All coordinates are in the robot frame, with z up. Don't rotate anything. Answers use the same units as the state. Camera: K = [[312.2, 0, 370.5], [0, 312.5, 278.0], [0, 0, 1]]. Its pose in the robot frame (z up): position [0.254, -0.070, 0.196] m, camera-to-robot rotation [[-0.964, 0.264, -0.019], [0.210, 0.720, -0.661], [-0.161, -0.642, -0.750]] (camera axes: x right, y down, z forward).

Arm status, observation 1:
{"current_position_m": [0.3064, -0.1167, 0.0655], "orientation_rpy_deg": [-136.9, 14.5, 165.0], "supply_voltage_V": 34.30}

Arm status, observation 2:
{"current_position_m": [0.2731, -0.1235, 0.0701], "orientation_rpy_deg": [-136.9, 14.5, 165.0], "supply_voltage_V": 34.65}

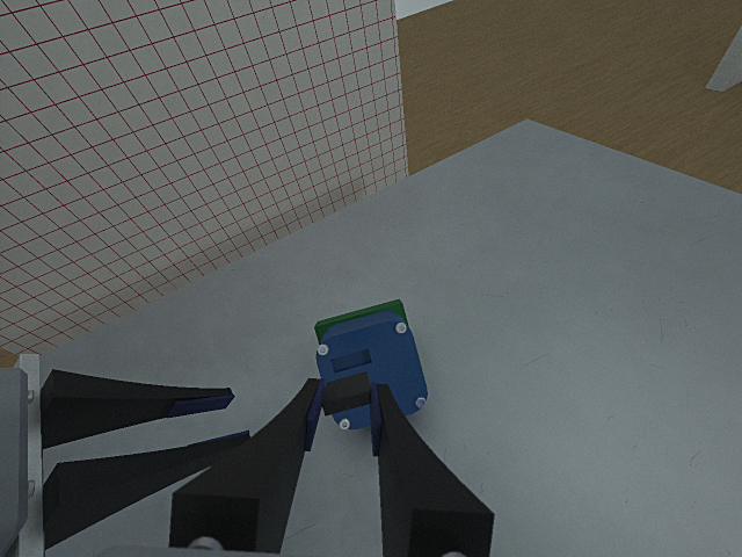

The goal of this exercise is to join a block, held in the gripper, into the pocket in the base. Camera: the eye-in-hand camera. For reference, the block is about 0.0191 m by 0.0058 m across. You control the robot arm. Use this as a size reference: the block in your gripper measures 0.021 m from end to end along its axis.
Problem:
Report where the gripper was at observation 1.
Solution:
[0.3064, -0.1167, 0.0655]
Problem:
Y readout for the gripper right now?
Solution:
-0.1235
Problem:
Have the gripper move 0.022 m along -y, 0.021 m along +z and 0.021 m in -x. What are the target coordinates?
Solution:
[0.2521, -0.1455, 0.0911]
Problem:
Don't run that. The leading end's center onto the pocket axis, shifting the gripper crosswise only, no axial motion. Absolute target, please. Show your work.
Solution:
Now at [0.2731, -0.1235, 0.0701]
Move by [-0.0007, 0.0002, -0.0002]
x: 0.2731 - 0.0007 = 0.2724
y: -0.1235 + 0.0002 = -0.1233
z: 0.0701 - 0.0002 = 0.0699
So: [0.2724, -0.1233, 0.0699]
